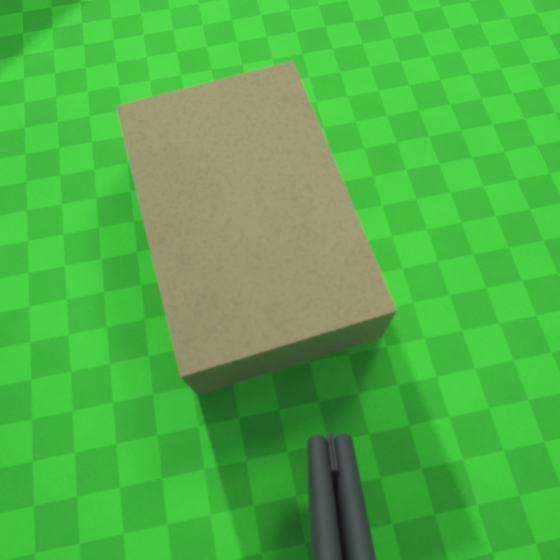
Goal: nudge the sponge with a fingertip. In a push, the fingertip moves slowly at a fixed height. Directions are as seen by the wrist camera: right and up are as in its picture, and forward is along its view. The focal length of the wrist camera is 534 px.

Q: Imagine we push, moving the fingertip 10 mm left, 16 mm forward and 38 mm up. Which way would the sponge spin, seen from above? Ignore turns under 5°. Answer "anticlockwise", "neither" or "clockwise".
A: neither
